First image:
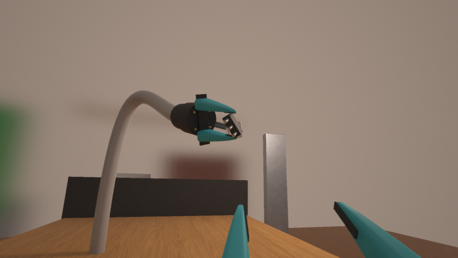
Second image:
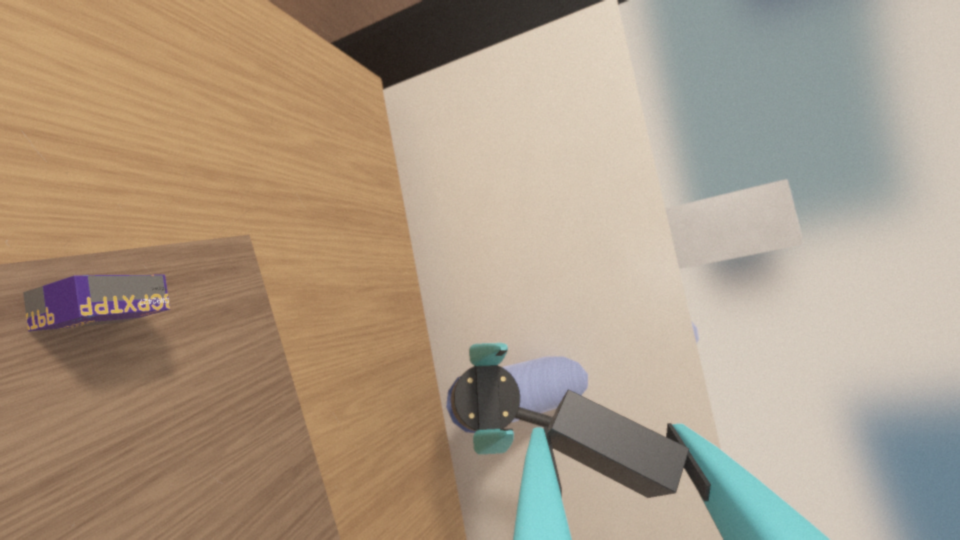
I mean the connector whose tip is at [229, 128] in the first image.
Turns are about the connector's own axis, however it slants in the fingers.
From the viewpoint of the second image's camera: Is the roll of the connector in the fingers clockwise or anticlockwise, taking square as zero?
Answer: Clockwise
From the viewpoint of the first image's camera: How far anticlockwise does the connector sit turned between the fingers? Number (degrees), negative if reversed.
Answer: 29
